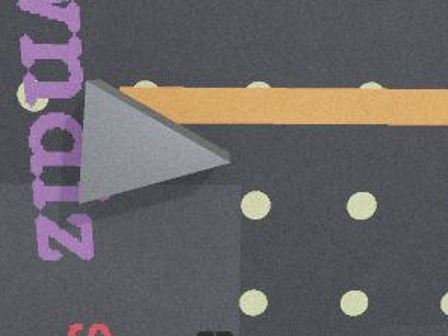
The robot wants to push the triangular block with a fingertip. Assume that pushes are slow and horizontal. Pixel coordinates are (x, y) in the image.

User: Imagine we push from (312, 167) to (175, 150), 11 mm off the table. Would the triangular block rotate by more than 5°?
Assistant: No.
